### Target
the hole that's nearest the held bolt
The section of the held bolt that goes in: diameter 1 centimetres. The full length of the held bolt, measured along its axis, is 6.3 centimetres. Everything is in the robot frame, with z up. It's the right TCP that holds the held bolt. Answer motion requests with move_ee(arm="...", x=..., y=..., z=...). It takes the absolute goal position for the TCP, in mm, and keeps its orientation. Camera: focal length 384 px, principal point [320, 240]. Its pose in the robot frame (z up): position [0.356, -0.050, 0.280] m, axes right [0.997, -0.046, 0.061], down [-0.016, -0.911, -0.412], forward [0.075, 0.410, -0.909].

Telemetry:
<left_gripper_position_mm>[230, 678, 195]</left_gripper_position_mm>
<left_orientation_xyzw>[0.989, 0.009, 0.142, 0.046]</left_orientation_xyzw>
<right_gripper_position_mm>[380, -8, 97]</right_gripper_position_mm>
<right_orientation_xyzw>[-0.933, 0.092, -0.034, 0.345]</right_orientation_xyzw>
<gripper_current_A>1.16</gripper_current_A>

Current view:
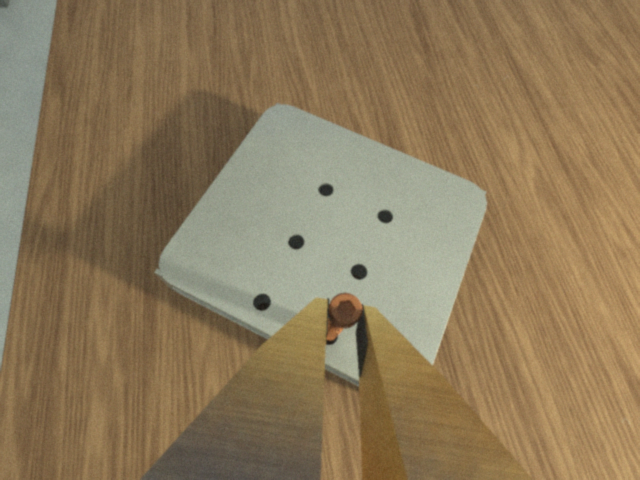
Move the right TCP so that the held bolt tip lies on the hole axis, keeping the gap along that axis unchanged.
move_ee(arm="right", x=380, y=-9, z=97)

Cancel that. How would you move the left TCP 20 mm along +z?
move_ee(arm="left", x=230, y=678, z=215)
